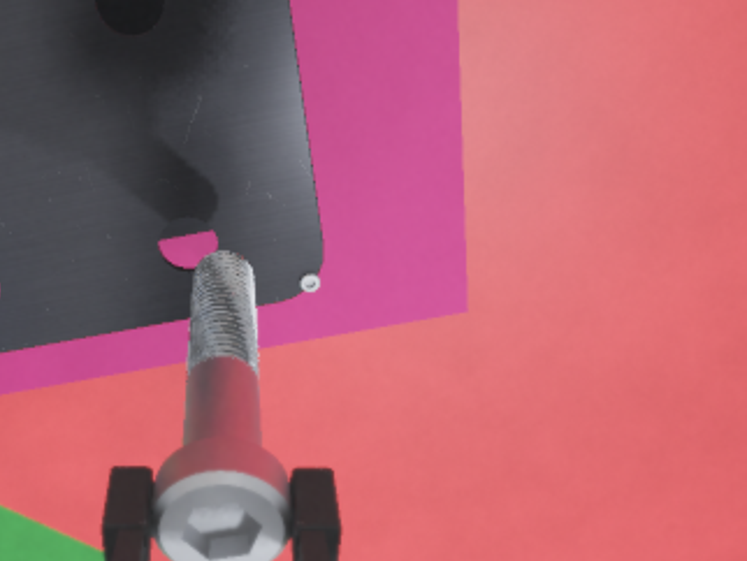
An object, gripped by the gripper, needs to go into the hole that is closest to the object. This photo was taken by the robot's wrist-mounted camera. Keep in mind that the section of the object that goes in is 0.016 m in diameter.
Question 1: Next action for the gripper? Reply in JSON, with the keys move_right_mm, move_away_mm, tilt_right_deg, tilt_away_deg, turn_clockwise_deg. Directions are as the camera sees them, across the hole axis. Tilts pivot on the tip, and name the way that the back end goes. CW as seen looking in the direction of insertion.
{"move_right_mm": -9.4, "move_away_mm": 4.9, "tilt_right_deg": 1, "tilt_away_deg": 1, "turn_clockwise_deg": 0}
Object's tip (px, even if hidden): (223, 277)
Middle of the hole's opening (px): (188, 245)
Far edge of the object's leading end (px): (223, 302)
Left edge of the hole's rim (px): (158, 245)
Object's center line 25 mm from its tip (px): (223, 327)
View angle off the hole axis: 26°
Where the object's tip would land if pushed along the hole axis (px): (221, 228)
